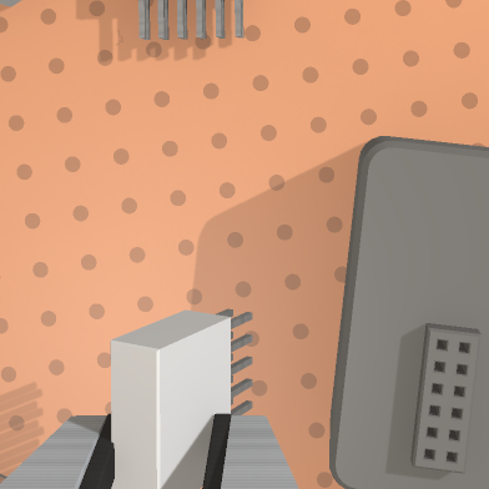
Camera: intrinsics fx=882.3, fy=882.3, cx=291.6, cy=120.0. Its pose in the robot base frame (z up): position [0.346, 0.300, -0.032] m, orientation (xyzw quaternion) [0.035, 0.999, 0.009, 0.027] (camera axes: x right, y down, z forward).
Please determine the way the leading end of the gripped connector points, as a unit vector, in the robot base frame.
[-0.43, 0.00, -0.90]
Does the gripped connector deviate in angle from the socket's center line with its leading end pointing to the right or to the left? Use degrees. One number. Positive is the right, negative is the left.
25
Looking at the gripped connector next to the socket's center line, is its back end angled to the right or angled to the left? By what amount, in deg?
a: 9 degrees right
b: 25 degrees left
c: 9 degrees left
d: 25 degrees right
b
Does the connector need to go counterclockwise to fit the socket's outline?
No
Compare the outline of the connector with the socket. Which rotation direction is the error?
Counterclockwise
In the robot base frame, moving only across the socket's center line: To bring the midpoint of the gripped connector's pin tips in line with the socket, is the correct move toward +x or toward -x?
-x
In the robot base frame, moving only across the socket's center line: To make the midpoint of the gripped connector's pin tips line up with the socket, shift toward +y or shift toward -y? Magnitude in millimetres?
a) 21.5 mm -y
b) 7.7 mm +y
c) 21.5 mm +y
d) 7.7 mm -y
b
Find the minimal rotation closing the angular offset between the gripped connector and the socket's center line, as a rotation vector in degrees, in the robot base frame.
[0, -25, 0]
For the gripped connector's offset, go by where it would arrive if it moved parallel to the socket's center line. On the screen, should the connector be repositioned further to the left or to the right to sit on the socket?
It should be repositioned further to the right.
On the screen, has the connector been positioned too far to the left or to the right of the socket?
It has been positioned too far to the left.
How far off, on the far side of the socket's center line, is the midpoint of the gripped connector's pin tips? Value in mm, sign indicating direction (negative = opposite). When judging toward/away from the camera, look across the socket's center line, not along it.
-6.0
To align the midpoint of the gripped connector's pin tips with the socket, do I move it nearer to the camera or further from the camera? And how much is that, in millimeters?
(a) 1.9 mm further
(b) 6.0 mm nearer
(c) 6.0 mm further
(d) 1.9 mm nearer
c
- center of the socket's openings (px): (446, 401)
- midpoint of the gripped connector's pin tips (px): (239, 369)
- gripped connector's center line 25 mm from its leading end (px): (140, 424)
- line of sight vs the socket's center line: 20 degrees
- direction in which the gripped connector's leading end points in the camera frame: [0.47, -0.04, 0.88]
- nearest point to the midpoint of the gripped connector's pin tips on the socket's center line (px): (448, 407)
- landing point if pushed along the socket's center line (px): (241, 364)
